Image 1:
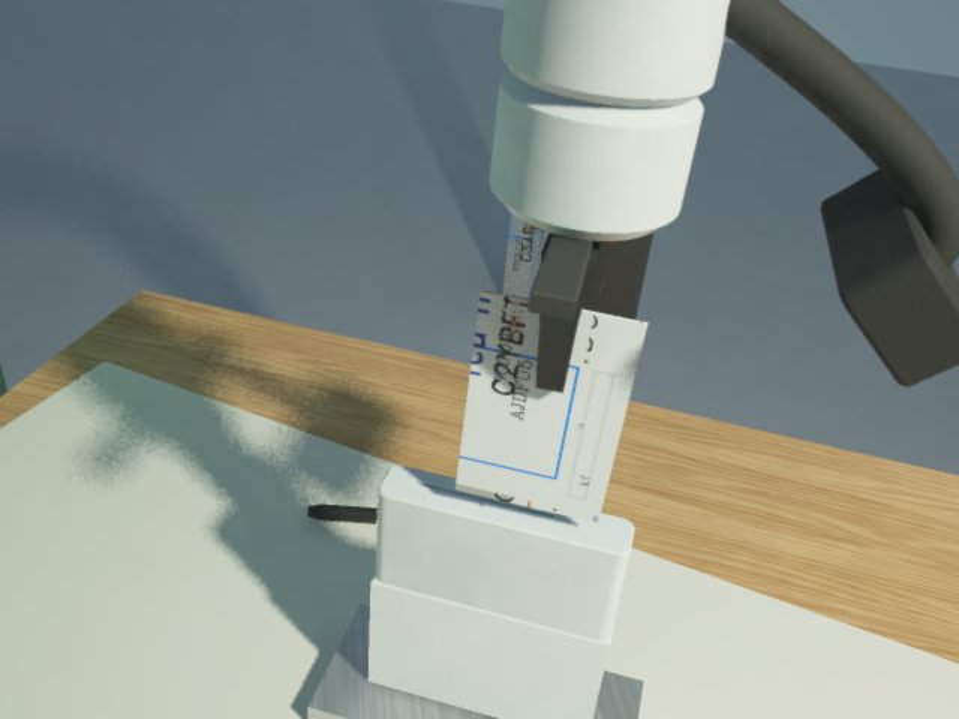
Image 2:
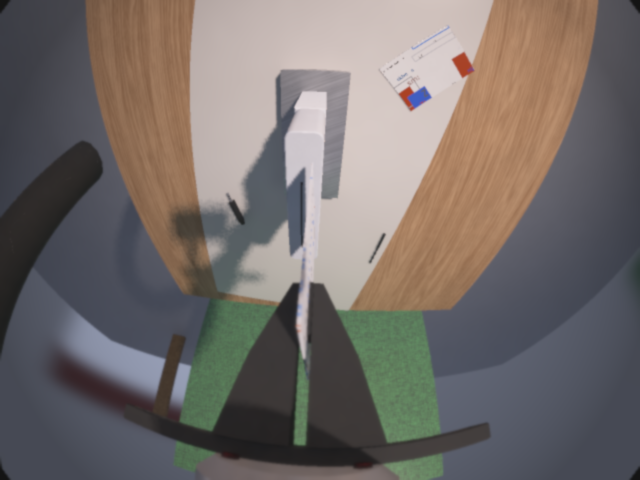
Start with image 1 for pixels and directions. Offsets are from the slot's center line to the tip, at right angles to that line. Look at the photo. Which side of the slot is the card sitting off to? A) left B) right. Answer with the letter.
B
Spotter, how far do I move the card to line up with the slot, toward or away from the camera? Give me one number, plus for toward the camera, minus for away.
-10.1 mm
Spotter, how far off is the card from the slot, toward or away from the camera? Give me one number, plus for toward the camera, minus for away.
+10.1 mm
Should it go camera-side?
No.
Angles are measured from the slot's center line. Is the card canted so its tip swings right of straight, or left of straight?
Left
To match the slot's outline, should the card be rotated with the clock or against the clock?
with
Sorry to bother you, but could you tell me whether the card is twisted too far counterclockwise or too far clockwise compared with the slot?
Counterclockwise
